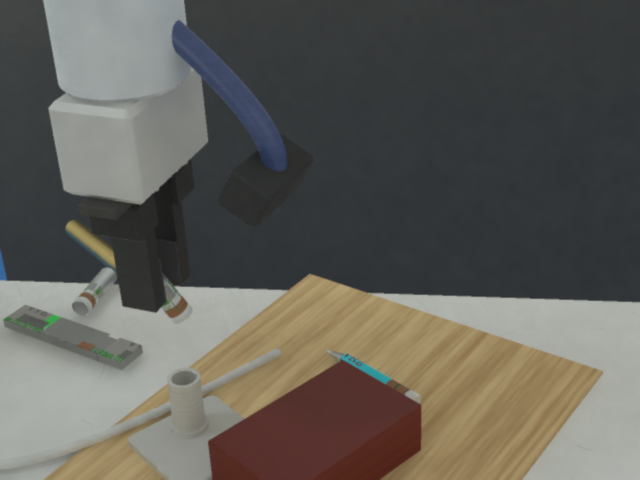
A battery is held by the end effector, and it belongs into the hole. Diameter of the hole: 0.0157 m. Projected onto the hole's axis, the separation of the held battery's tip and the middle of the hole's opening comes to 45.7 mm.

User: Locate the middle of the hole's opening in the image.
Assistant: (183, 377)
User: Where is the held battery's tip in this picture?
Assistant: (183, 315)
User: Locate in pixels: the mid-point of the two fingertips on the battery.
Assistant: (157, 291)
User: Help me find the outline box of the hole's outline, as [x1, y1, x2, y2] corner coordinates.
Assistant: [171, 370, 196, 385]
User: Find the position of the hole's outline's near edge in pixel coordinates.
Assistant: (184, 384)
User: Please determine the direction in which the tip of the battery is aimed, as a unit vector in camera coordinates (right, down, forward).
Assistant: [0.52, 0.72, 0.46]
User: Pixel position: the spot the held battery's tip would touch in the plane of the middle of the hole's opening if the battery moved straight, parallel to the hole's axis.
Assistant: (190, 376)
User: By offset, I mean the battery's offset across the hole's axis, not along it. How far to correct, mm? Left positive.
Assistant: 4.5 mm
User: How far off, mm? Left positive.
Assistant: -4.5 mm
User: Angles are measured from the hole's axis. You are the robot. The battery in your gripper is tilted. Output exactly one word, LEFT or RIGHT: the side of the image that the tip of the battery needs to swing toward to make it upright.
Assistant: LEFT
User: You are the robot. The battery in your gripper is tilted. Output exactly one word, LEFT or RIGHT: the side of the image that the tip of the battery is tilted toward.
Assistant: RIGHT
